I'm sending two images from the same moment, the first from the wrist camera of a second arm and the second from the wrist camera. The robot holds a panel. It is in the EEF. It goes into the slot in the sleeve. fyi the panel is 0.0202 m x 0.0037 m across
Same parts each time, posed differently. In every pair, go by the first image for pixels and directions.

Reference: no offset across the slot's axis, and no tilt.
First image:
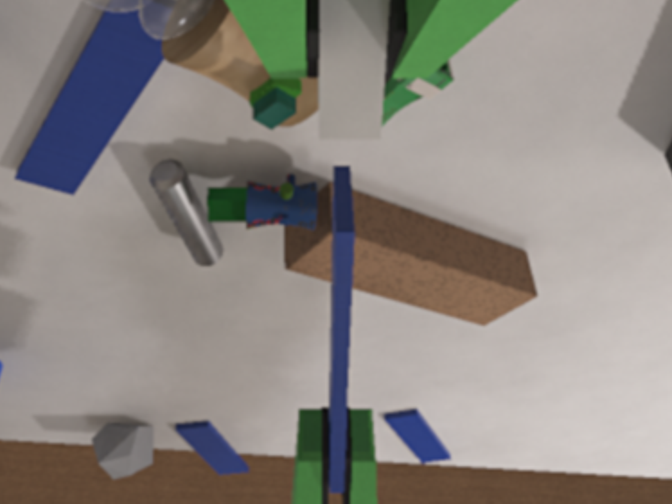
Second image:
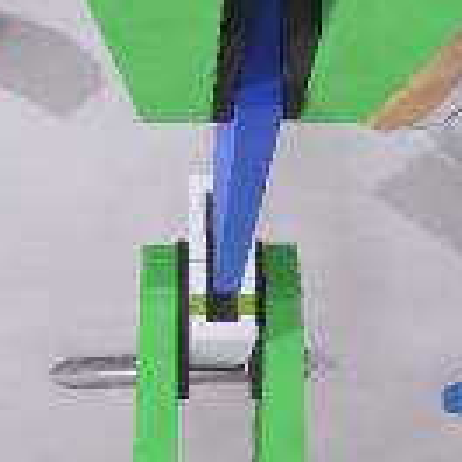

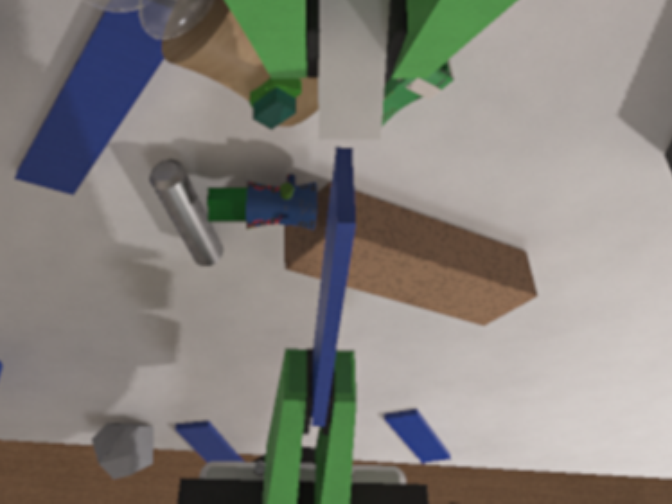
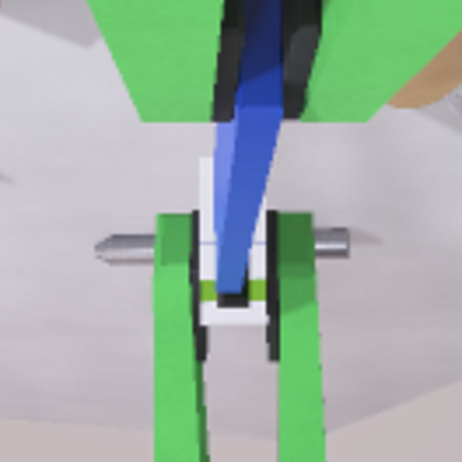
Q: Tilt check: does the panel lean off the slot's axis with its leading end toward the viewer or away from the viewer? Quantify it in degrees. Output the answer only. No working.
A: 9° toward

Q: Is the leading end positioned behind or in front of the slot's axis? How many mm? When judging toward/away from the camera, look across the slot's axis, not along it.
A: 1.8 mm behind
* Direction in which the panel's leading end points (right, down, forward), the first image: [0.05, -0.73, -0.68]

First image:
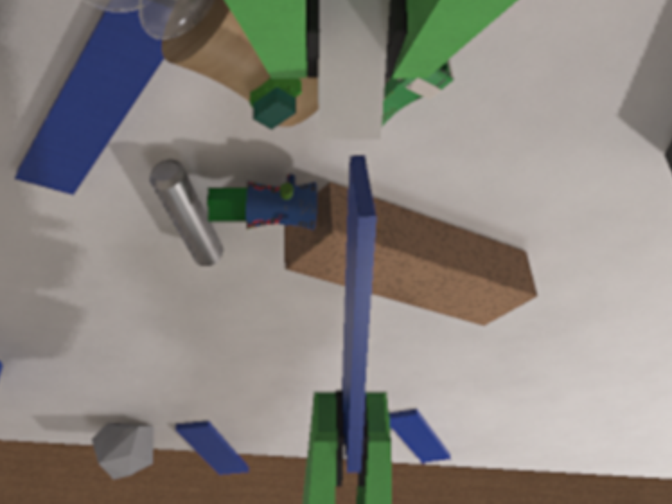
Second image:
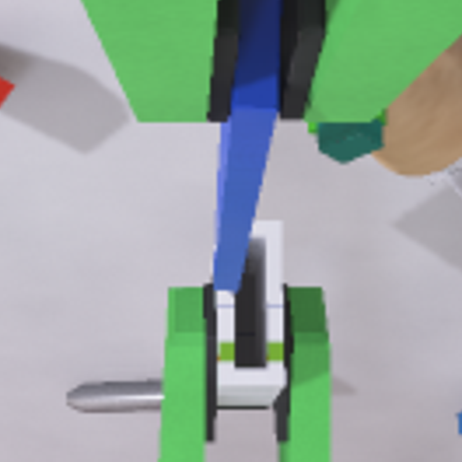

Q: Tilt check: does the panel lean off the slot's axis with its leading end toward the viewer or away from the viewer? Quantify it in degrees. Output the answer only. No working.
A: 0°

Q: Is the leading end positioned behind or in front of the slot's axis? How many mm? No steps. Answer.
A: 7.7 mm behind
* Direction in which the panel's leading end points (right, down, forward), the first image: [0.00, -0.83, -0.55]

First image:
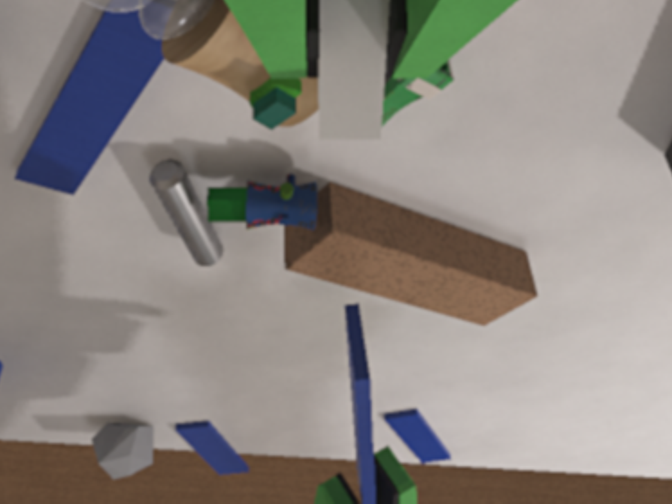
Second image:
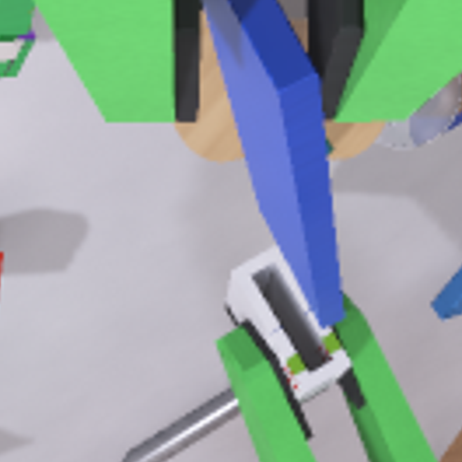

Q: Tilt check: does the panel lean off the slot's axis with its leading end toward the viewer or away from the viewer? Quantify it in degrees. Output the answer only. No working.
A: 8° toward
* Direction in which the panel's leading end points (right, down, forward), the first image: [-0.07, -0.76, -0.65]
